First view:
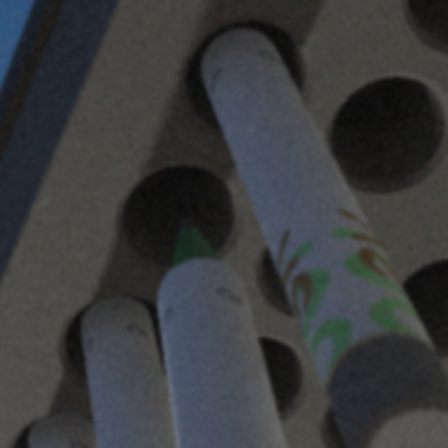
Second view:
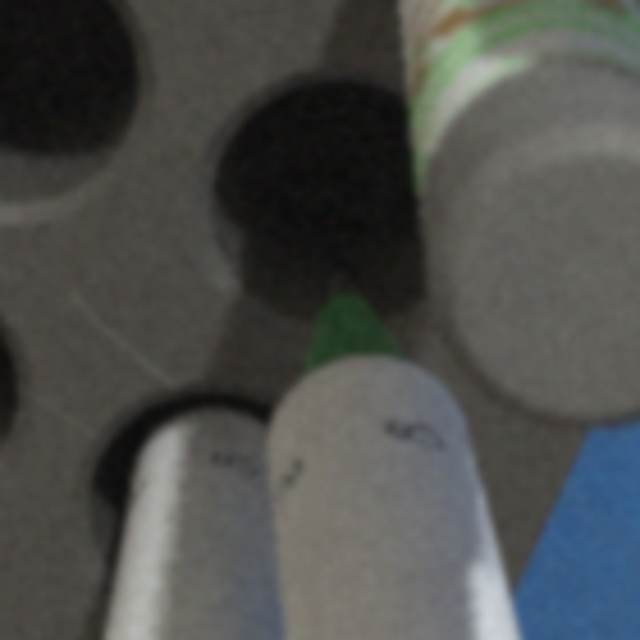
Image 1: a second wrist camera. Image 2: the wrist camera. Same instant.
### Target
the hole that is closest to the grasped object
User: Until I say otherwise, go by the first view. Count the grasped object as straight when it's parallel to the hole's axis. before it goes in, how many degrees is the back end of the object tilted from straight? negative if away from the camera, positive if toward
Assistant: +6°

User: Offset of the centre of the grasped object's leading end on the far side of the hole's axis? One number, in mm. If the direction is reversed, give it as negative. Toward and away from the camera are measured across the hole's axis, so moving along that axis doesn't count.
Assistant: -4

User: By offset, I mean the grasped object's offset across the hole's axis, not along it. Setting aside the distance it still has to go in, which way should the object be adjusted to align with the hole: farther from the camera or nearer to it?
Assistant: Farther

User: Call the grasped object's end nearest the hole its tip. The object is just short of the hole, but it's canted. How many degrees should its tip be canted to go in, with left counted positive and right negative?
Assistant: +2°

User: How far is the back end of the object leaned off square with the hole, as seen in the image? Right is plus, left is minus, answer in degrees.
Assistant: -2°
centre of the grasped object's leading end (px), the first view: [186, 221]
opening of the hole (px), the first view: [179, 220]
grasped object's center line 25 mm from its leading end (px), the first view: [199, 284]
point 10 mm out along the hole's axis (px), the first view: [187, 248]
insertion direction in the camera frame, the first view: [-0.12, -0.54, 0.83]
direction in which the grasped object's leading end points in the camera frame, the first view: [-0.05, -0.47, 0.88]
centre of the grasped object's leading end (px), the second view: [338, 282]
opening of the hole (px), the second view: [339, 210]
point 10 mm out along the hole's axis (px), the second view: [339, 247]
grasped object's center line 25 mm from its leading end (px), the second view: [362, 418]
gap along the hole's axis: 7 mm
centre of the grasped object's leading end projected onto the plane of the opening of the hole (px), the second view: [338, 255]
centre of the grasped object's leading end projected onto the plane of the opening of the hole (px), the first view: [180, 202]

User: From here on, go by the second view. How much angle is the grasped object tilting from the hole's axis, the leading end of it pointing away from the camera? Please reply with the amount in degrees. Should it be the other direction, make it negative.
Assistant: -5

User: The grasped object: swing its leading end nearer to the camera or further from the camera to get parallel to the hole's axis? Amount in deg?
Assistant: 5° further
